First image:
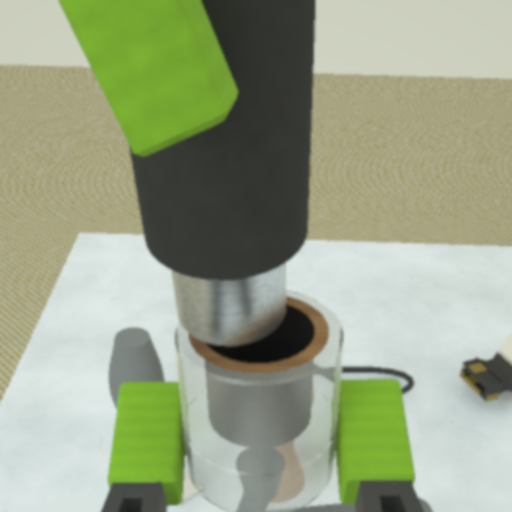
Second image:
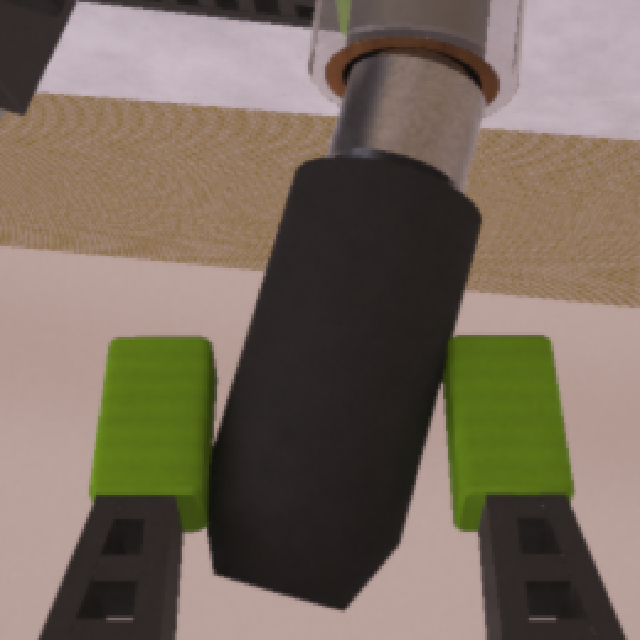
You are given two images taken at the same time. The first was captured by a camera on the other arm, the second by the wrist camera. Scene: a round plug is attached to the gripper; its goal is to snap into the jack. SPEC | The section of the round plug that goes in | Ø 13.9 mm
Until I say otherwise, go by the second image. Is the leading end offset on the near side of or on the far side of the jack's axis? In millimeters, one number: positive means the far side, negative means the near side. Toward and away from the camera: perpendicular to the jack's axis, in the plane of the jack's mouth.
-3.5
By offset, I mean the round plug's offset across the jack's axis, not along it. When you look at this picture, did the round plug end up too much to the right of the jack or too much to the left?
right
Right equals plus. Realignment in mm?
-1.0 mm
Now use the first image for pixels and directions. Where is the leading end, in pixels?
[232, 319]
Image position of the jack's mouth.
[258, 330]
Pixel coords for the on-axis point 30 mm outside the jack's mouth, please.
[255, 86]
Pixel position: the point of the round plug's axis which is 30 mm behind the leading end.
[217, 91]
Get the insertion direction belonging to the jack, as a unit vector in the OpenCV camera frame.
[0.02, 0.78, 0.63]
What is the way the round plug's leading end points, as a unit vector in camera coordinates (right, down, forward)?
[0.04, 0.68, 0.73]
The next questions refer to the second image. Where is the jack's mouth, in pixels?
[411, 82]
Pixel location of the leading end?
[422, 74]
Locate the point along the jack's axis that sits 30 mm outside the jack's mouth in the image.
[379, 362]
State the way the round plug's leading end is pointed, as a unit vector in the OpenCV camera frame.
[0.27, -0.94, 0.21]
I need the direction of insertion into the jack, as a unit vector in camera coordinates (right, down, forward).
[0.13, -0.97, 0.22]
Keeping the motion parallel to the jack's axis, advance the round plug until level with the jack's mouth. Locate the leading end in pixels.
[423, 66]
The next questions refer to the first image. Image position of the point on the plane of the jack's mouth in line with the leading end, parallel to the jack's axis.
[232, 325]
